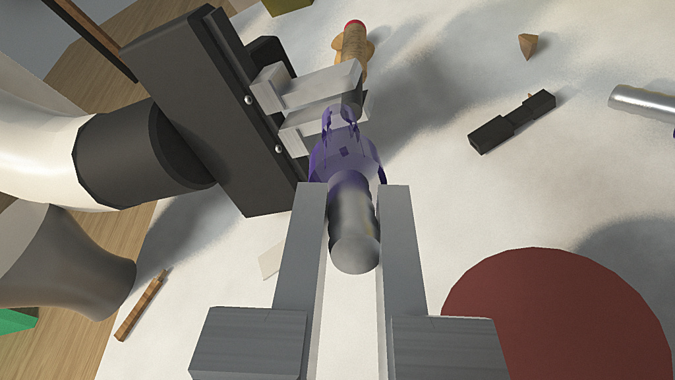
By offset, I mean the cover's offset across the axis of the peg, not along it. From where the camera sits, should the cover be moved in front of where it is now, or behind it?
behind
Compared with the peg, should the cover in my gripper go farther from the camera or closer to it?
It should go farther from the camera.
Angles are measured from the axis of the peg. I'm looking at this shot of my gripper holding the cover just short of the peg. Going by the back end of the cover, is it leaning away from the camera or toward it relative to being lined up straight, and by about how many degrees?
Toward the camera, 10.8°
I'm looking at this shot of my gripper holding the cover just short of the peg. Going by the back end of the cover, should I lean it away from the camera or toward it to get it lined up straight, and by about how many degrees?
Away from the camera, 10.8°
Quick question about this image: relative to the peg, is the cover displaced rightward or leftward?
It's displaced leftward.
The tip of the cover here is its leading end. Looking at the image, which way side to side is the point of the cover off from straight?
Left
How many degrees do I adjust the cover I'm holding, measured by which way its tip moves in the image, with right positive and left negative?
4.6°
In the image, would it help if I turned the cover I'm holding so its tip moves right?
Yes
